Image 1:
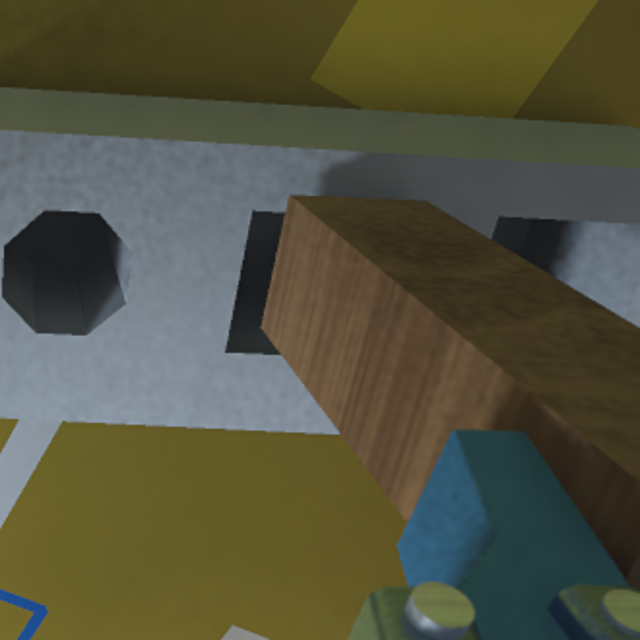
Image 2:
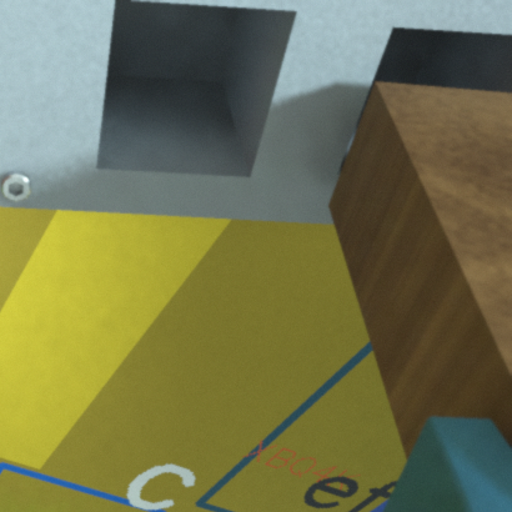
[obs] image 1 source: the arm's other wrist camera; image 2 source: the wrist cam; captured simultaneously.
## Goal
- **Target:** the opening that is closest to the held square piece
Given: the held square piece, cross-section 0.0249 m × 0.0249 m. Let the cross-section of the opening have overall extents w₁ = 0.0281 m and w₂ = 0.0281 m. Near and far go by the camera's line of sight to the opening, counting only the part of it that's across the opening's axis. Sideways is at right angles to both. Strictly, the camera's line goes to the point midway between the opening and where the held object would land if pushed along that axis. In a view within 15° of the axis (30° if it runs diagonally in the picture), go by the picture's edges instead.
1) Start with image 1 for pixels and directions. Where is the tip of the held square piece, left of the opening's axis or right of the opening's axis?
right

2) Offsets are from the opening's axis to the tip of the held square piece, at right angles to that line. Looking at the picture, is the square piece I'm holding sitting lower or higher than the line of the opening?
higher

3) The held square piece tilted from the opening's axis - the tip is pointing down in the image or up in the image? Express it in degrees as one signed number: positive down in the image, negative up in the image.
-0.3

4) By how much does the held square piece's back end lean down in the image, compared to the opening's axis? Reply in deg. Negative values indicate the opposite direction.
0.3

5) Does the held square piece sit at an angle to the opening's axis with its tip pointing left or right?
left

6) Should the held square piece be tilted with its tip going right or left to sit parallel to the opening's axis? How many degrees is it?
right, 3.1 degrees
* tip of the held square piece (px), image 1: [340, 266]
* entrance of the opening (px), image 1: [310, 288]
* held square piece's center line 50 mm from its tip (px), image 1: [476, 388]
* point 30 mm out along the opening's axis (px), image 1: [363, 352]
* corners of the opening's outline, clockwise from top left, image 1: [252, 210], [403, 219], [364, 359], [225, 352]
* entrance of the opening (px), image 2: [436, 110]
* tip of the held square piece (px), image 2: [415, 152]
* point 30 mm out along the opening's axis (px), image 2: [494, 201]
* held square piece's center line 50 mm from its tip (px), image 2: [498, 328]
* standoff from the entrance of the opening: 4.5 mm
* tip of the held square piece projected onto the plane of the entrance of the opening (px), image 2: [408, 140]
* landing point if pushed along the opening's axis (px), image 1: [332, 258]
